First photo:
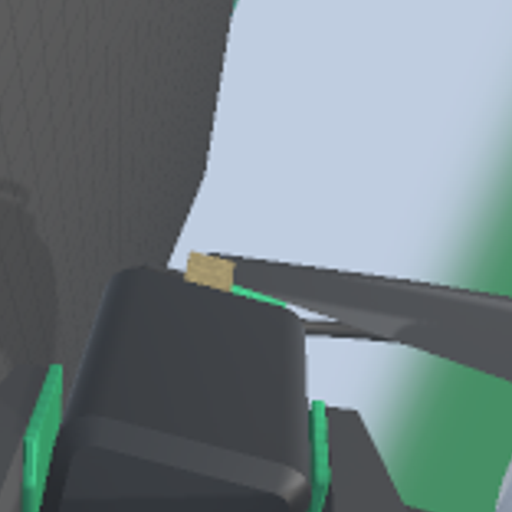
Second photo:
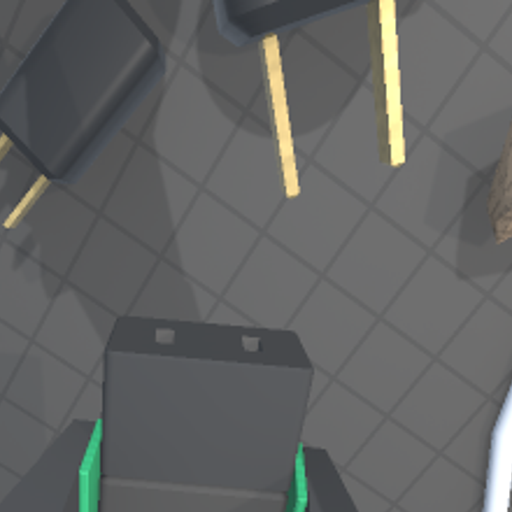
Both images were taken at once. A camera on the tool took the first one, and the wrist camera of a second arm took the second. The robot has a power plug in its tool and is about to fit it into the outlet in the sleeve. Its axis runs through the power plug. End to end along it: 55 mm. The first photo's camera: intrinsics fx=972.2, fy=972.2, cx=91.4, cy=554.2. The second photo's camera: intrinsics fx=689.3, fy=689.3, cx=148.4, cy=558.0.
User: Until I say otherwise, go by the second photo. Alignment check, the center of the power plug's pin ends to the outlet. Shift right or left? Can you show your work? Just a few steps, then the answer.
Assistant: Tip at (340, 180), outlet at (208, 340)
Gap along the axis ≈ 21.5 mm
Pushed straight in, it lands at (306, 350)
Its miss has a component of 99.0 px right
Scale that way ≈ 6.99 px/mm
Offset = 99.0 / 6.99 = 14.2 mm
Answer: left

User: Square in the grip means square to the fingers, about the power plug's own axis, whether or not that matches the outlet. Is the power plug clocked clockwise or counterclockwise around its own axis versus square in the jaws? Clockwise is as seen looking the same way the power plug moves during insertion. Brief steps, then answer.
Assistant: Across its tip, its midline runs from (284, 196) to (398, 162)
Square in the fingers, that would run from (286, 197) to (395, 162)
So it's rolled about 8° clockwise
Answer: clockwise

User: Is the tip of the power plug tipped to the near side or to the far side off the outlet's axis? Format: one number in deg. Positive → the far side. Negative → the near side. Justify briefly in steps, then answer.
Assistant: If it were straight, the power plug would be seen about 87° from end-on
It's seen about 82° from end-on
Its back end leans 87 - 82 = 5° to the near side, so its tip points to the far side
Answer: 5

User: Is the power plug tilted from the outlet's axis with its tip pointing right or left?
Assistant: right

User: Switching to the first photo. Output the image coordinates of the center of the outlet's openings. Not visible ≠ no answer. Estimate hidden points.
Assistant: (168, 371)

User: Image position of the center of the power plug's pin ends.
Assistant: (198, 301)

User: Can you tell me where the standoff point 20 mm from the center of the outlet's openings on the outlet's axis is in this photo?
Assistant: (165, 392)

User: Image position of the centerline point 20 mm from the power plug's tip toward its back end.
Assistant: (187, 369)

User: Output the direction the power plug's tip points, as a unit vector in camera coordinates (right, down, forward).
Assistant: [0.15, -0.63, 0.76]

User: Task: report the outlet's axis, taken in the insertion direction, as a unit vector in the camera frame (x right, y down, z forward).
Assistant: [0.10, -0.34, 0.94]

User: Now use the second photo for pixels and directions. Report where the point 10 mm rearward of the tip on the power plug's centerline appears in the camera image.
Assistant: (330, 88)

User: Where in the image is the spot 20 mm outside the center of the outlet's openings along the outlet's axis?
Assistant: (227, 183)

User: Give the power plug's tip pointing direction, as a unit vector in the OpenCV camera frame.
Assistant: [0.27, 0.80, 0.53]

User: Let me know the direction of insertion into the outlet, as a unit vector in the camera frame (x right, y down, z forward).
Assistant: [-0.07, 0.84, 0.54]

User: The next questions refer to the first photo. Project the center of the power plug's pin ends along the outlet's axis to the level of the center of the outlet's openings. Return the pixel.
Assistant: (197, 289)

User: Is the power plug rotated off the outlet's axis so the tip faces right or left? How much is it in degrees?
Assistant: 3° right

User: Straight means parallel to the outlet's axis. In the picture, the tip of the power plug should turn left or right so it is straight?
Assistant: left
